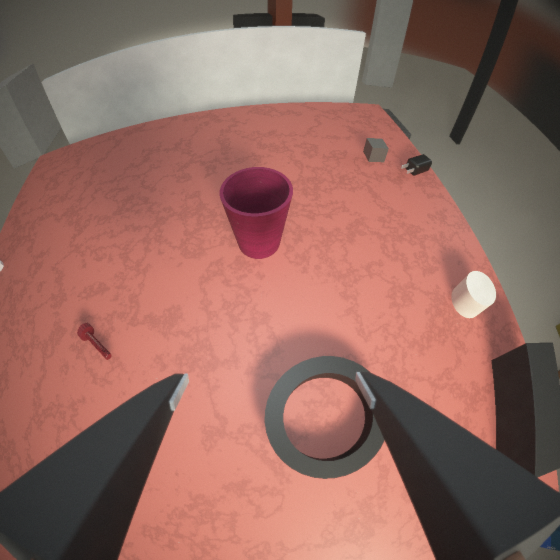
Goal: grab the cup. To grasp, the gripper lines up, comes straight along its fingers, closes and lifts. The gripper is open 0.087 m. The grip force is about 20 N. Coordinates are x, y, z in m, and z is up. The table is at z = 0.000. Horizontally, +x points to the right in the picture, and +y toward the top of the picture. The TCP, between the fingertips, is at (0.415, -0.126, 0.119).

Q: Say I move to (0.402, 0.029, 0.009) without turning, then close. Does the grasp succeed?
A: No

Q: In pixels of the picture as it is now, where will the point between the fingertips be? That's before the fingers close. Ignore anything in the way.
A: (261, 252)

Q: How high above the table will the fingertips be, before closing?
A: 0.009 m

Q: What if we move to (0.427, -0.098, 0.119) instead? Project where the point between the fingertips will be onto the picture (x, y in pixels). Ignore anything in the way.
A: (295, 329)

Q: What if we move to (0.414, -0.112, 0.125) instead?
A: (269, 351)

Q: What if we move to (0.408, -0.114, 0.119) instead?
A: (257, 357)
